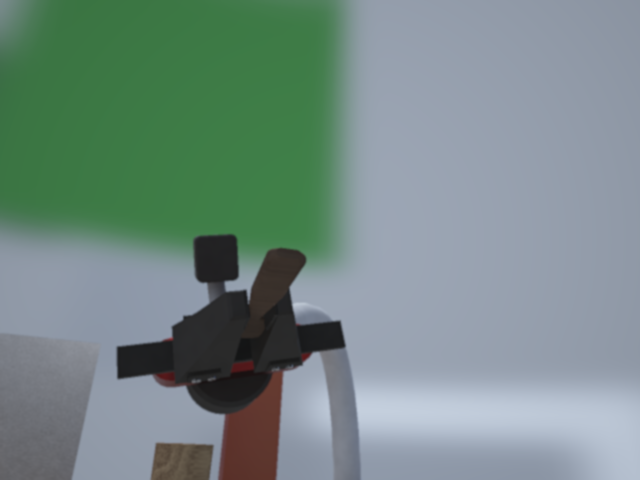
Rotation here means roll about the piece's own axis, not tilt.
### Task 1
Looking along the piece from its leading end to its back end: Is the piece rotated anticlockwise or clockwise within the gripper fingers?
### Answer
Clockwise

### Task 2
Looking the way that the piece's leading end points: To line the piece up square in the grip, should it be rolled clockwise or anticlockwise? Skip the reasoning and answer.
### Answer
Clockwise

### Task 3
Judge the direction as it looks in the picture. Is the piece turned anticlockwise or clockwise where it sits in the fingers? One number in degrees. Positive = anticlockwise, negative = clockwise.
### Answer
-12

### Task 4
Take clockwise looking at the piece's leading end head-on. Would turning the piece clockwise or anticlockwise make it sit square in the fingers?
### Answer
Anticlockwise
